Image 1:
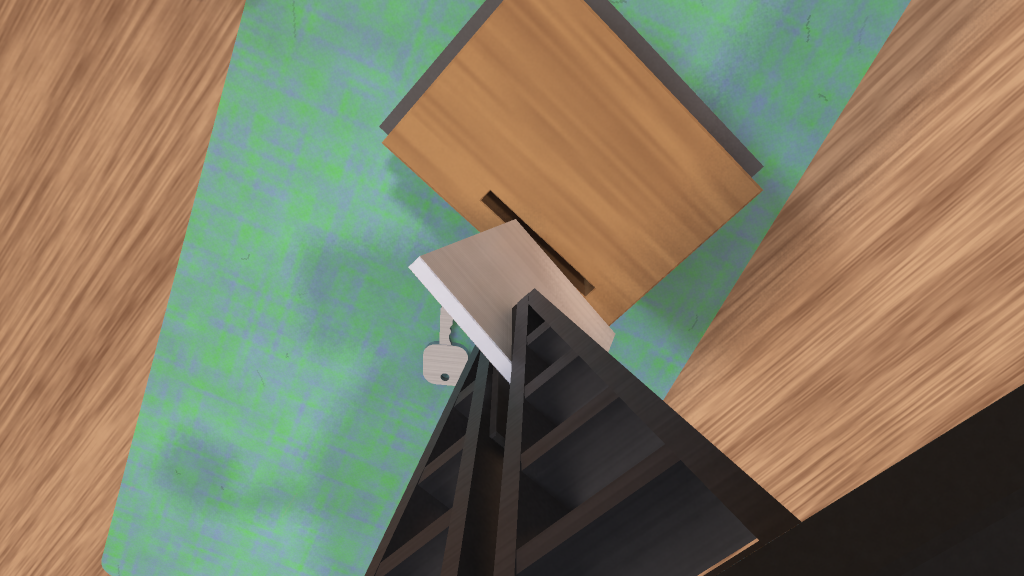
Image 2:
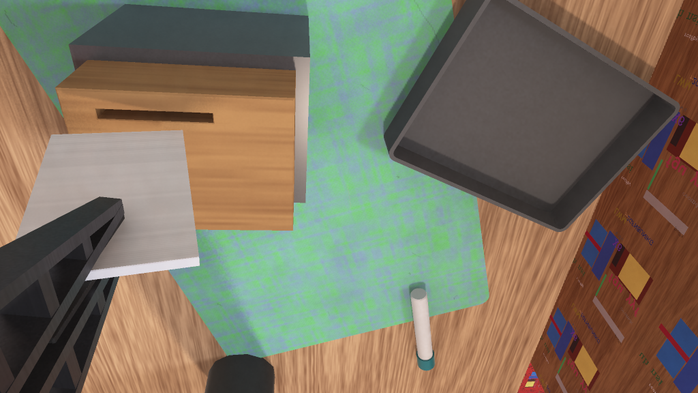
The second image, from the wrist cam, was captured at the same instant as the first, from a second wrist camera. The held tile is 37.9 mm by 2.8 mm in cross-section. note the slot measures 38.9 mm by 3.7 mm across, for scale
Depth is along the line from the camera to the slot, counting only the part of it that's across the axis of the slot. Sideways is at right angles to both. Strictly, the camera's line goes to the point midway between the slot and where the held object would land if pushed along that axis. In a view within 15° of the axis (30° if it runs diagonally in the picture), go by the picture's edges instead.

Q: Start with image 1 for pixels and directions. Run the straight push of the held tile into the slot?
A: No. Swing the held tile's tail end 10.5 degrees to the right and 10.3 degrees away from the viewer, pivoting on its tip. Roll it 2.7 degrees anticlockwise, as seen from its tail end. Shift the held tile 6.2 mm to the left and 4.3 mm toward the viewer. Then guide it straight in.
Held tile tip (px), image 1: (561, 279)
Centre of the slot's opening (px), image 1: (539, 245)
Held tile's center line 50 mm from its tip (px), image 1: (513, 328)
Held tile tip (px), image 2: (120, 135)
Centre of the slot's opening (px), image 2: (155, 116)
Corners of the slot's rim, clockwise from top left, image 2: (94, 109), (212, 113), (213, 123), (97, 118)
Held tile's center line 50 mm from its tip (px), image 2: (111, 231)
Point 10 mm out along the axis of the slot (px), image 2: (147, 129)
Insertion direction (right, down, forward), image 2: [-0.09, -0.57, 0.82]
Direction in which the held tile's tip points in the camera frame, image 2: [-0.33, -0.56, 0.76]
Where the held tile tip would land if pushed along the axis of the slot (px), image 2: (133, 117)
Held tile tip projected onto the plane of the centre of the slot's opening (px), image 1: (561, 261)
